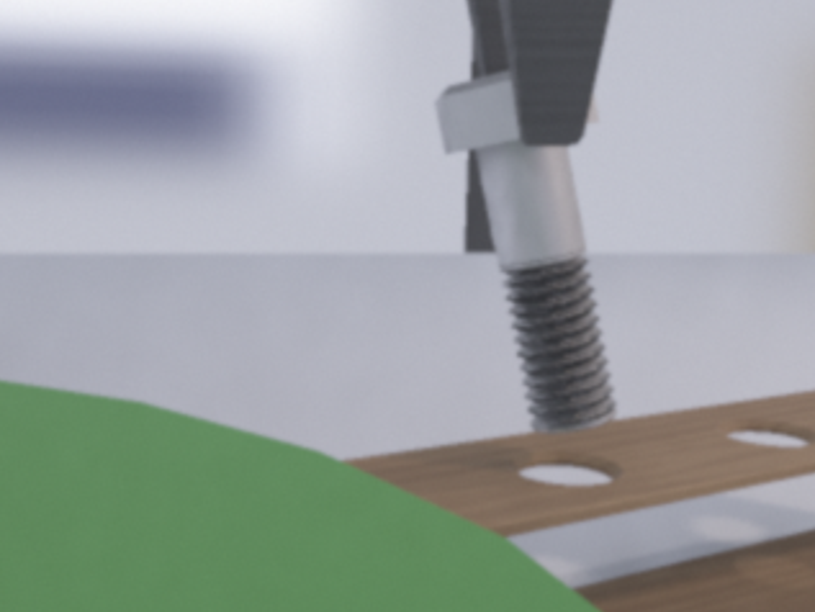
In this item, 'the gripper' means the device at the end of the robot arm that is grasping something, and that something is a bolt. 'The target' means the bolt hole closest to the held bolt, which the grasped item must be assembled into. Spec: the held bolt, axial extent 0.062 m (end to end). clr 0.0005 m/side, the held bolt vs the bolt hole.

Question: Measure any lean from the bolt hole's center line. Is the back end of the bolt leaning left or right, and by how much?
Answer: Left, 14°
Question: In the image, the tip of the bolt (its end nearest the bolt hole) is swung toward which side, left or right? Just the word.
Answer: right
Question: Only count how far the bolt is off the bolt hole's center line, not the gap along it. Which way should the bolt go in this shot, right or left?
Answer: It should go left.
